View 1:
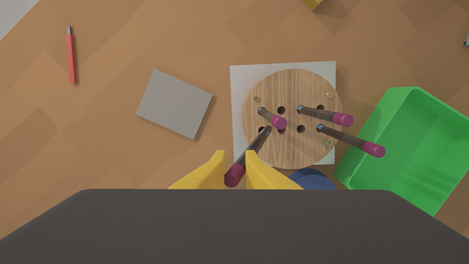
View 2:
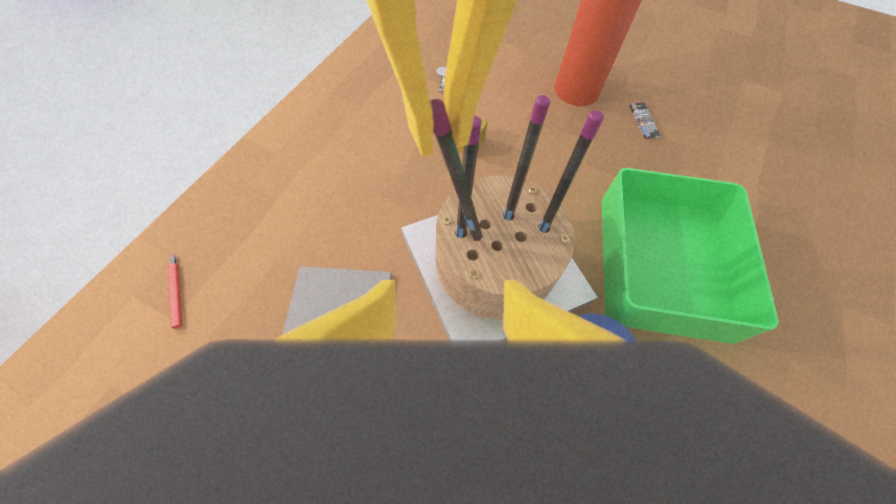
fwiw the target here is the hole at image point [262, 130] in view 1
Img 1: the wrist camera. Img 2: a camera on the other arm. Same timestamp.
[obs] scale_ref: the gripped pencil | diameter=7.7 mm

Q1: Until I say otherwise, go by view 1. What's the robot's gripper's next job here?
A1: Tilt the gripped pencil's back end 15° right and 3° toward the top of the picture, pivoting on its leading end. Move the gripped pencil 6.9 mm left and 5.1 mm toward the bottom of the picture. Then push it straight in.
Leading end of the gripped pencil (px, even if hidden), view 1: [270, 126]
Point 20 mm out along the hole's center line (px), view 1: [264, 133]
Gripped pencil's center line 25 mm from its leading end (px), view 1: [266, 131]
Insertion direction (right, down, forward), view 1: [0.00, -0.15, 0.99]
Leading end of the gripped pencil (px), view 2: [479, 242]
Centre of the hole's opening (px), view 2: [472, 254]
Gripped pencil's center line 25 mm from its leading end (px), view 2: [474, 229]
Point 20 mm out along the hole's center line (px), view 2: [475, 241]
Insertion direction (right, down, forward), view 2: [-0.03, 0.47, 0.88]
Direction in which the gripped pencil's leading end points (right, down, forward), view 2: [0.19, 0.33, 0.92]
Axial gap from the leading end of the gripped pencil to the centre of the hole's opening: 5.0 mm
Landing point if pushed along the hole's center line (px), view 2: [478, 246]
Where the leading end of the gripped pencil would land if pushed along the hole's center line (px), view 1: [269, 125]
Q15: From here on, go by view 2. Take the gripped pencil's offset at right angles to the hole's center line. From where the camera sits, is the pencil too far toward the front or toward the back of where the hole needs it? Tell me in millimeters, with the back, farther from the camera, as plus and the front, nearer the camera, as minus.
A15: +8.0 mm
